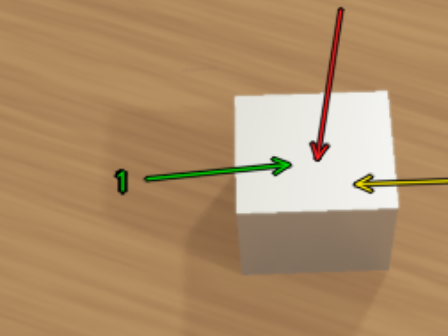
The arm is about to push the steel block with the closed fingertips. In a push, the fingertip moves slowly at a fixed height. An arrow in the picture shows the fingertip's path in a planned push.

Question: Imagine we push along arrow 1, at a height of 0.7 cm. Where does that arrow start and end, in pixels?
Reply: From (146, 179) to (288, 164)

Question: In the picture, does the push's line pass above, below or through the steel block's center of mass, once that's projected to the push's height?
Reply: Above it

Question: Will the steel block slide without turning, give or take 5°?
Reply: No.
